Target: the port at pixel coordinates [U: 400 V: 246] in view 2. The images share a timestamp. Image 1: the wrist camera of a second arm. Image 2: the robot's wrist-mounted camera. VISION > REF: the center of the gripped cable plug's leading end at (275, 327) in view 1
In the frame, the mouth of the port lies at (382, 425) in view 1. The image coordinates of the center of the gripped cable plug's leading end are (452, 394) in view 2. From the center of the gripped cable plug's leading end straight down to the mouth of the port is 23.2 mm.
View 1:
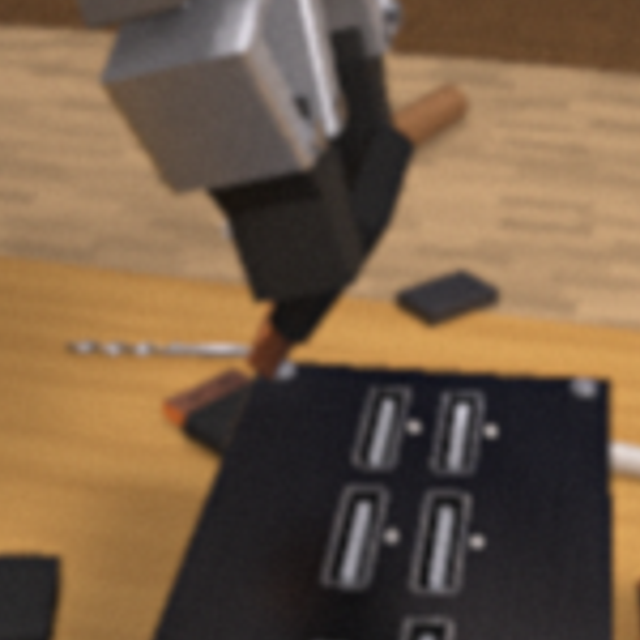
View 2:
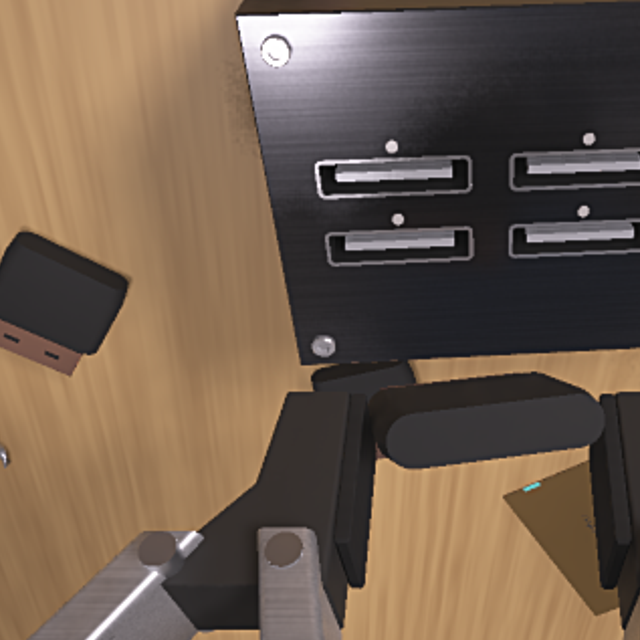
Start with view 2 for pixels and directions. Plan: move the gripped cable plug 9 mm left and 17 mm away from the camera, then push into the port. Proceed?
No. That move goes the wrong way. Tilt the gripped cable plug's tail end 8 deg left and 32 deg away from the camera, pivoting on its leading end. Shift the gripped cable plug 9 mm left and 17 mm toward the camera. Then guide it straight in.
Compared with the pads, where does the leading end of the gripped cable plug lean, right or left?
left
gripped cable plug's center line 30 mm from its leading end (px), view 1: (361, 205)
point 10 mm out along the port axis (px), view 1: (381, 377)
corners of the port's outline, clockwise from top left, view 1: (375, 388), (406, 390), (389, 465), (356, 463)
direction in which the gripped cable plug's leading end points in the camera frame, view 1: [-0.59, 0.66, 0.46]
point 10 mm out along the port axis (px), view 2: (399, 274)
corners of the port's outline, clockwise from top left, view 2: (328, 235), (469, 229), (469, 256), (331, 263)
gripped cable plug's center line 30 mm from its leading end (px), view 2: (487, 422)
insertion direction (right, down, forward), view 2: [-0.07, -0.61, 0.79]
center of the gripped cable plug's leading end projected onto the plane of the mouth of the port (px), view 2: (447, 320)
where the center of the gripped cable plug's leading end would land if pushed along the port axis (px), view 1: (280, 443)
